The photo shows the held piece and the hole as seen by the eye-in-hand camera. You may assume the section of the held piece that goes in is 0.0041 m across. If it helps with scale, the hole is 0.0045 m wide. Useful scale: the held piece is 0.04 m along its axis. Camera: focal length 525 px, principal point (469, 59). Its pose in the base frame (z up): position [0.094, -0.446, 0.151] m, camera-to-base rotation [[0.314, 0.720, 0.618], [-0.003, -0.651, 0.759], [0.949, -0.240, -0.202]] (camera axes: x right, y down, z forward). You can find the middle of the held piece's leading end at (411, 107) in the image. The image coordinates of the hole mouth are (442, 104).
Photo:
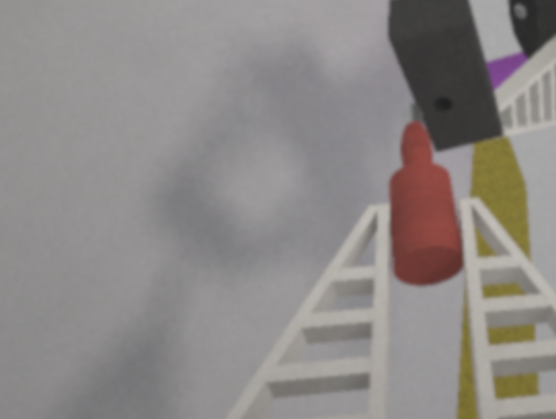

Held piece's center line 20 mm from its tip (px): (419, 176)
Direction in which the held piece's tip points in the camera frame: [-0.16, -0.62, 0.77]
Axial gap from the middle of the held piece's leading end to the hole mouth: 0.4 mm
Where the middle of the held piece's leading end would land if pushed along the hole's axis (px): (411, 106)
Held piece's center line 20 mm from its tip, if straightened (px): (414, 176)
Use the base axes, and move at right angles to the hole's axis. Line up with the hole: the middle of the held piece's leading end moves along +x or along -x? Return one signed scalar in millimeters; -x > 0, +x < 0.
-2.6
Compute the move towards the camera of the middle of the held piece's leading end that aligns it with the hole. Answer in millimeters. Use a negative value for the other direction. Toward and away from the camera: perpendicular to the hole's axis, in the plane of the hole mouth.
-0.4
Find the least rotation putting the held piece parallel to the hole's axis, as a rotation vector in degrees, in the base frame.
[3, 0, -1]
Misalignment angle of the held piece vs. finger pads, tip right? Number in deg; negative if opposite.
-4
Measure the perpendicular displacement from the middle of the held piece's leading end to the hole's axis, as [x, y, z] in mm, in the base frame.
[2.6, 0.8, 6.6]
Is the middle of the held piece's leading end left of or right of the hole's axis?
Left
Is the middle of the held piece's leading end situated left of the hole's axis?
Yes
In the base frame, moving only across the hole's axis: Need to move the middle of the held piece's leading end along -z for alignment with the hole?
No
